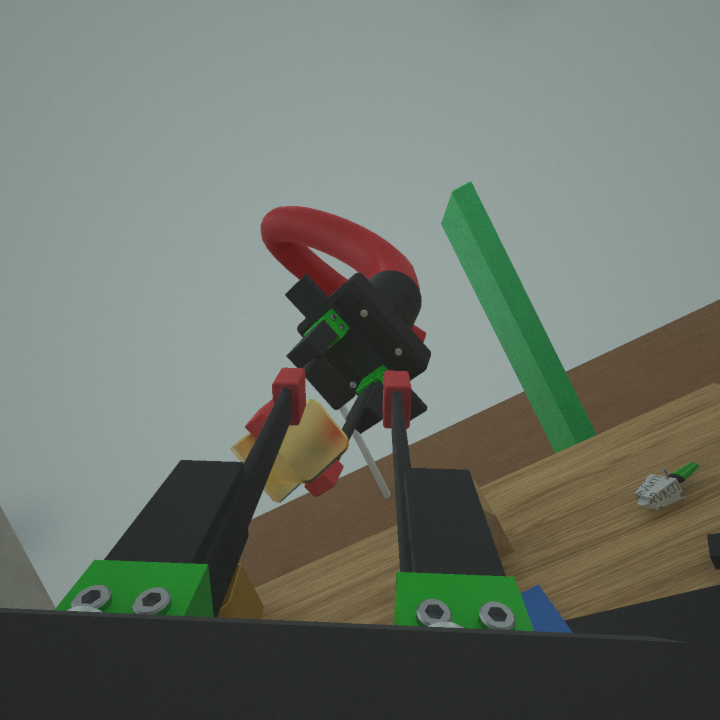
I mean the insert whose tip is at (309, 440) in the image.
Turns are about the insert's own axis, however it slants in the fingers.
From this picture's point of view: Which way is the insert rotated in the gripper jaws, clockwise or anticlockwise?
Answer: Clockwise
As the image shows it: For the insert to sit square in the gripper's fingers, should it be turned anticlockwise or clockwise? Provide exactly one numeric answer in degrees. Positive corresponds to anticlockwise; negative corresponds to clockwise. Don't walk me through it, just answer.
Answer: +6
